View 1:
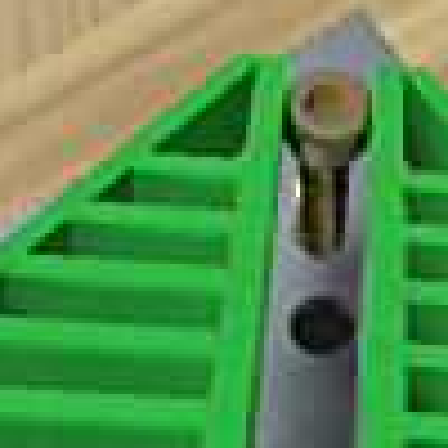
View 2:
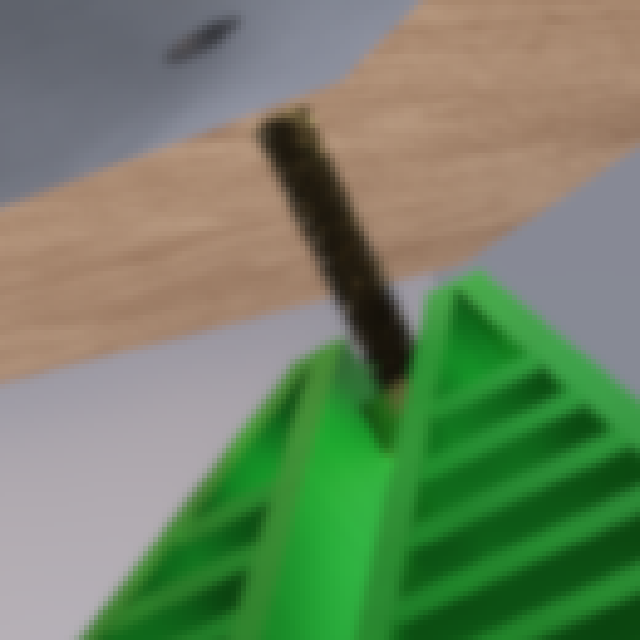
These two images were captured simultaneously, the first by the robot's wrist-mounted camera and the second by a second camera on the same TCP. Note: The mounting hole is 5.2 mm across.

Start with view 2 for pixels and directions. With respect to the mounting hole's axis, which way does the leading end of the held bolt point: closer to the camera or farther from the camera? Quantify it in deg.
1° closer
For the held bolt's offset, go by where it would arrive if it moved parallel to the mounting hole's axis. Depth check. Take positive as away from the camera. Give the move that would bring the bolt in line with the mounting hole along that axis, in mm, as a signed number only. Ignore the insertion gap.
-5.0
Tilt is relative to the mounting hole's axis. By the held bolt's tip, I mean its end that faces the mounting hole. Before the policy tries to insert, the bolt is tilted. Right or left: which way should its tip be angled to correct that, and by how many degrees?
Left, 5 degrees
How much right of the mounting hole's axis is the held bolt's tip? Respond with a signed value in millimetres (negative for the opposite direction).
1.7
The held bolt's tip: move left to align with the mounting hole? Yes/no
yes
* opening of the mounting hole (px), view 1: (321, 325)
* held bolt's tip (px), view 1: (319, 237)
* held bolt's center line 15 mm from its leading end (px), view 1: (325, 148)
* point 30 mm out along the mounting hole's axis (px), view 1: (294, 148)
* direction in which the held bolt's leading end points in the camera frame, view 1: [-0.10, 0.41, 0.91]
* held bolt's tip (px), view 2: (279, 118)
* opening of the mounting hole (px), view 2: (202, 40)
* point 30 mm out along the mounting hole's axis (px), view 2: (458, 481)
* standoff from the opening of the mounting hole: 5.1 mm
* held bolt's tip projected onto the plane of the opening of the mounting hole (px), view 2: (237, 45)
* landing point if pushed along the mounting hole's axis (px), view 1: (323, 264)
